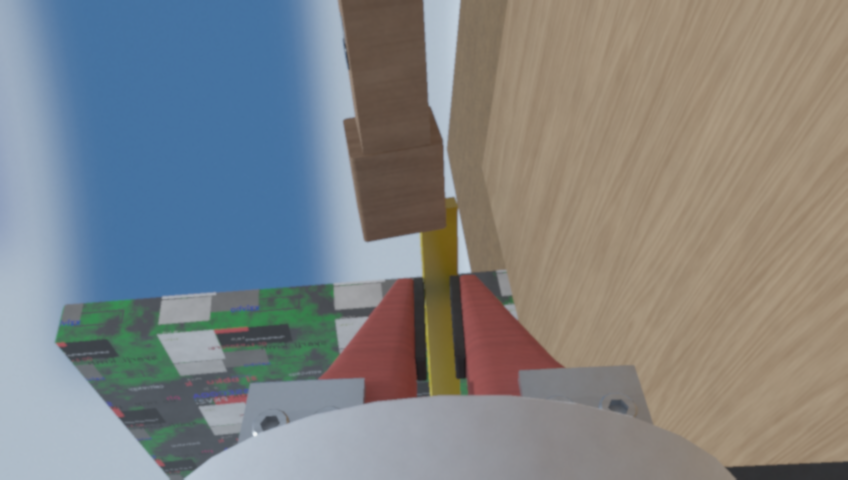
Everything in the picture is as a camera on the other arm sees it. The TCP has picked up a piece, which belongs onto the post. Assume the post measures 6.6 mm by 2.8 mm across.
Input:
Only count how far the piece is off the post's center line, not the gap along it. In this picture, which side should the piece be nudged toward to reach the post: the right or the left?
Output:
It should be nudged toward the right.
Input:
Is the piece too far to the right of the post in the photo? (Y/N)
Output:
N
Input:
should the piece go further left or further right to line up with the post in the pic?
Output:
further right
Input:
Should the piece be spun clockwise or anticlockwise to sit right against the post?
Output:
clockwise
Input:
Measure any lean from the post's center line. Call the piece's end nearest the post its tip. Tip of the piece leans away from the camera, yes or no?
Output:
Yes
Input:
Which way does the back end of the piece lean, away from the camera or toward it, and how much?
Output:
Toward the camera, 3 degrees.
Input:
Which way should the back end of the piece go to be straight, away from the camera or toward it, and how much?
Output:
Away from the camera, 3 degrees.
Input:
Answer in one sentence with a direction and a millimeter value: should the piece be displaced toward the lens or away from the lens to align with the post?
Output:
It should be displaced 3.1 mm away from the lens.
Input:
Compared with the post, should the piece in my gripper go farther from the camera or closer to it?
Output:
It should go farther from the camera.
